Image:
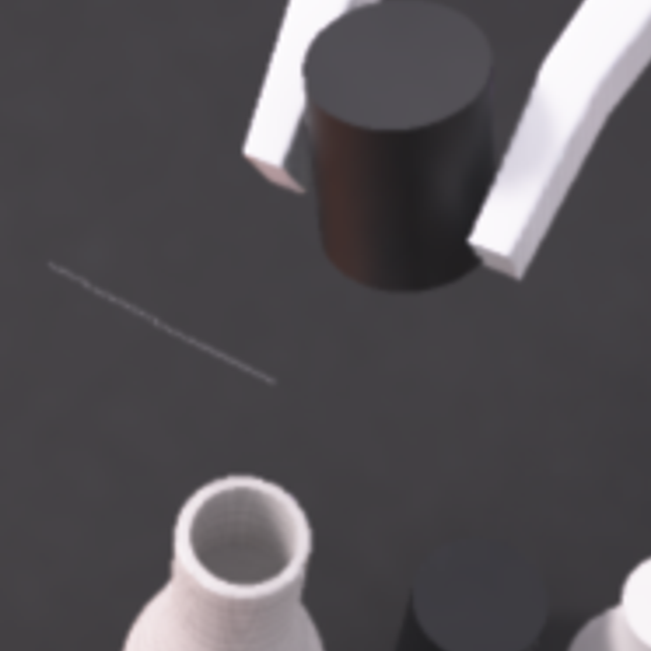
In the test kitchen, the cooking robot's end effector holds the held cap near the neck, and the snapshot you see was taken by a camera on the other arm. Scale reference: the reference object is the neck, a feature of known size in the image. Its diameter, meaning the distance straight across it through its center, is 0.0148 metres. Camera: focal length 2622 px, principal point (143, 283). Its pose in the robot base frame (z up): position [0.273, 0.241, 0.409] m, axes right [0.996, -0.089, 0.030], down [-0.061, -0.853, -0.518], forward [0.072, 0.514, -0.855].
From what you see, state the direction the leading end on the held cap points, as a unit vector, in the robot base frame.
[0.14, -0.21, -0.97]
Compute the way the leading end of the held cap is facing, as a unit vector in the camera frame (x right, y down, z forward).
[0.13, 0.67, 0.73]
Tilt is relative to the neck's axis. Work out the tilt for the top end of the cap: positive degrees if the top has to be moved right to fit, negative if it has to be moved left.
+11°
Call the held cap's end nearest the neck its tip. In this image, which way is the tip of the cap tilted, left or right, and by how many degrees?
Right, 11 degrees
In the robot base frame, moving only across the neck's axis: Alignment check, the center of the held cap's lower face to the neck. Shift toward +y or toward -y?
-y
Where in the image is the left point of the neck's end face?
(178, 523)
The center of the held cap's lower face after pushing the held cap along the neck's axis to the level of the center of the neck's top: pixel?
(391, 307)
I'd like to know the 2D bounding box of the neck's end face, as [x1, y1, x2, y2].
[176, 476, 310, 597]
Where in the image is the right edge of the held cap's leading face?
(497, 232)
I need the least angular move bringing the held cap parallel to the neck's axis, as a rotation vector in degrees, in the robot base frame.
[12, 8, 0]
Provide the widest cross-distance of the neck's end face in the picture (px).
134 px
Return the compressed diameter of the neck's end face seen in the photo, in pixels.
120 px
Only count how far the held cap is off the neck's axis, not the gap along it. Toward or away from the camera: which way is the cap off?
Away from the camera
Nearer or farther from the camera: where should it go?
nearer
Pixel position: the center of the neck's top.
(243, 536)
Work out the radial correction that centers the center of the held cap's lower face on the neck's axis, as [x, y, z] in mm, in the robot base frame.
[-20.3, -27.9, 0.0]
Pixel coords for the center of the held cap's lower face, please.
(408, 228)
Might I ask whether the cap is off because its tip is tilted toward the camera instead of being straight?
Yes
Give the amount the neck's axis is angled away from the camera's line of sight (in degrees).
26 degrees
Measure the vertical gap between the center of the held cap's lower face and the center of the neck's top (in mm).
17.3 mm
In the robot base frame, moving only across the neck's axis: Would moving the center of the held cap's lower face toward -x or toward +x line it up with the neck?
-x
